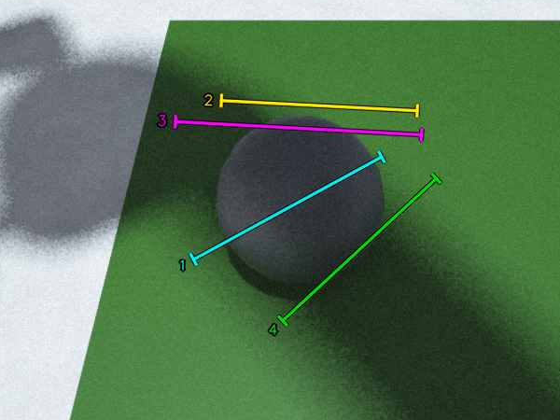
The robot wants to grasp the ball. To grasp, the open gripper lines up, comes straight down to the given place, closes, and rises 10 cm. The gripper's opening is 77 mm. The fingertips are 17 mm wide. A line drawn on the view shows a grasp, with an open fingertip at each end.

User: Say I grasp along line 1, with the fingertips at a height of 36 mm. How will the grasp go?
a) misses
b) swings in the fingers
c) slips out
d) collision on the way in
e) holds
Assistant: e
